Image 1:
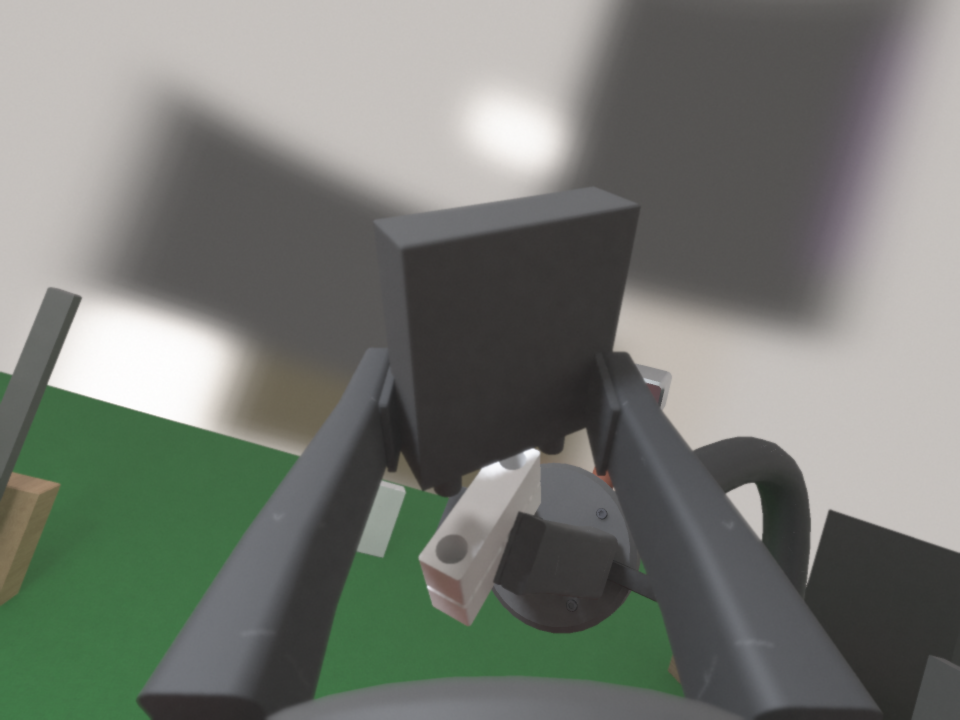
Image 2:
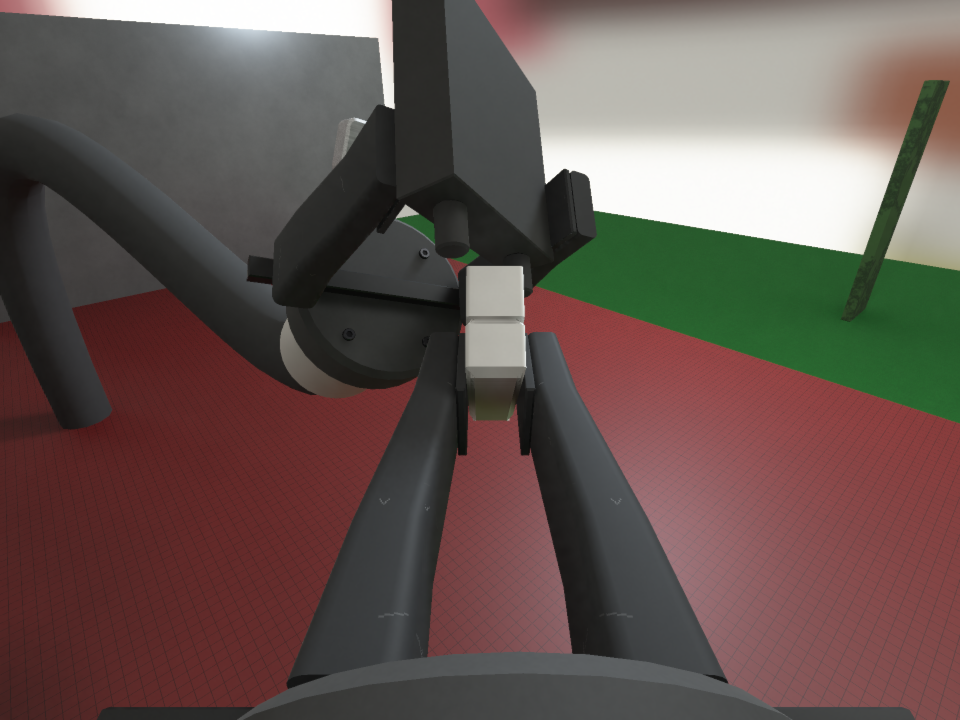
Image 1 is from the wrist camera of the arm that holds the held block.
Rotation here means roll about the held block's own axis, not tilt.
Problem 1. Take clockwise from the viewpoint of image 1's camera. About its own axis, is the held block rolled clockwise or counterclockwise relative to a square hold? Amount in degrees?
Counterclockwise, 29°

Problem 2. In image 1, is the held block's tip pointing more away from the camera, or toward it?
Away

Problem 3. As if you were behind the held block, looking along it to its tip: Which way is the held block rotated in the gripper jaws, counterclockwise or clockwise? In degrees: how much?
Counterclockwise, 29°

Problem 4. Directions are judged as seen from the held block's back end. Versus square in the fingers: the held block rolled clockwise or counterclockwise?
Counterclockwise

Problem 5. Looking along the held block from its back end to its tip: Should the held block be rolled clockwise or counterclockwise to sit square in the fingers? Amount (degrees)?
Clockwise, 29°
